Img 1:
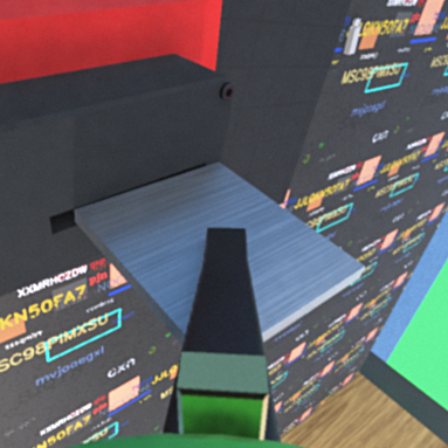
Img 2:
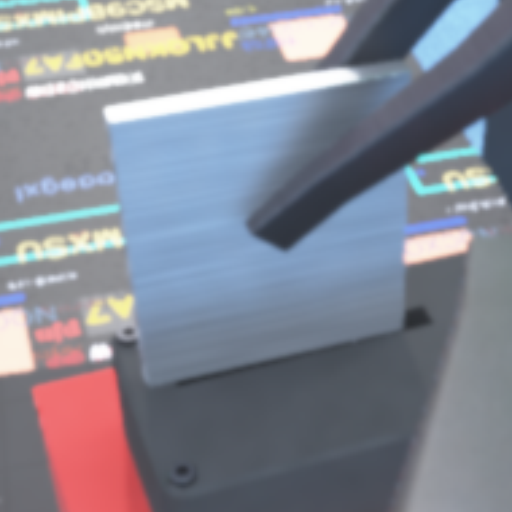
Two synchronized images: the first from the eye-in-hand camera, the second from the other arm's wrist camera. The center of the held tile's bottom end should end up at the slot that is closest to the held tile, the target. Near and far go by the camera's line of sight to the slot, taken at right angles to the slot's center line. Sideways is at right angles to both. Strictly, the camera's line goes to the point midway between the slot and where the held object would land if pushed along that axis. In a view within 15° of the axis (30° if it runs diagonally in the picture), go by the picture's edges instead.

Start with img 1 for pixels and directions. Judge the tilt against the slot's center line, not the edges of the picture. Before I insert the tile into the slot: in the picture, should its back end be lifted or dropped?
Lifted

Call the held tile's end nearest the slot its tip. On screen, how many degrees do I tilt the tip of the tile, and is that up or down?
2°, down

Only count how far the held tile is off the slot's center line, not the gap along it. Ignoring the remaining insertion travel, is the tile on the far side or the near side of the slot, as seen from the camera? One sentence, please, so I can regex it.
It is on the far side.

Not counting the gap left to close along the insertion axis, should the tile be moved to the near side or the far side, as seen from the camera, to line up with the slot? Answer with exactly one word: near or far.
near

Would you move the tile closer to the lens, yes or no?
Yes

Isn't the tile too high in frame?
Yes

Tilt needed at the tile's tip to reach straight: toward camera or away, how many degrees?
Away, 3°
